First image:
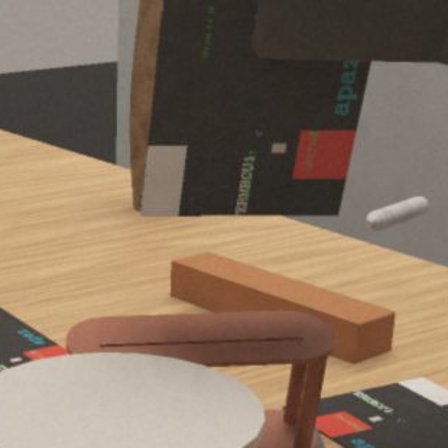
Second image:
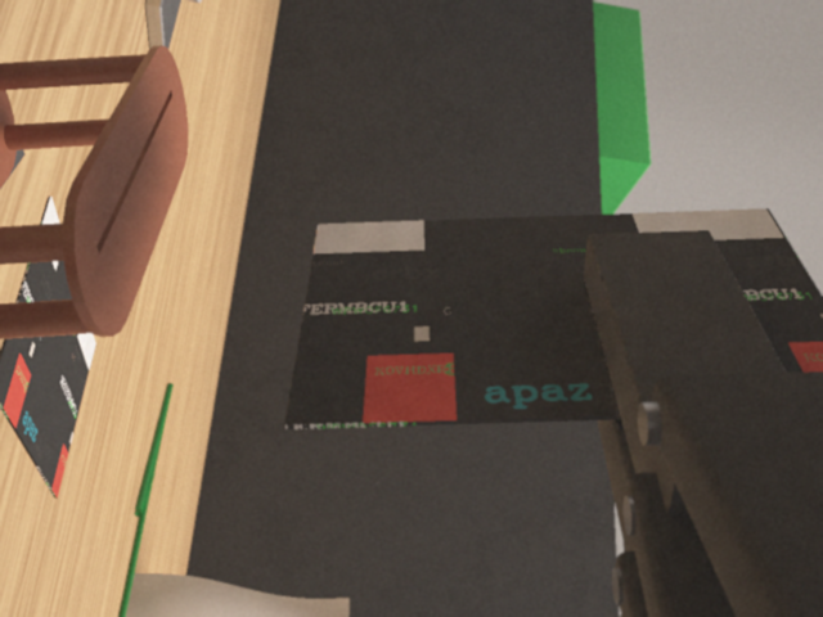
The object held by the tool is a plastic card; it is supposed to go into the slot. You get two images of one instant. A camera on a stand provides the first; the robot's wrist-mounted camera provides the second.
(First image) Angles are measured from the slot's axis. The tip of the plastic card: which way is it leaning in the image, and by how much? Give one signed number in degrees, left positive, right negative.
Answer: 2°

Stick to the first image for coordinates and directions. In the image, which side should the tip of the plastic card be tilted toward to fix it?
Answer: Right

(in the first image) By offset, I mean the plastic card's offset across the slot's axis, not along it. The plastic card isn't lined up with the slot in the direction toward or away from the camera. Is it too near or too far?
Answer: Too far

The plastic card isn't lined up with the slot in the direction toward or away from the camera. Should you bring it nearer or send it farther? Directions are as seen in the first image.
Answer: Nearer

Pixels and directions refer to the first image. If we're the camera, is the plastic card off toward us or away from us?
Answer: away from us

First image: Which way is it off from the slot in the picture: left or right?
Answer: Right

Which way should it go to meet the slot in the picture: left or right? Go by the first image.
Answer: Left

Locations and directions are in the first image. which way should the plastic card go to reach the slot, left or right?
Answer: left
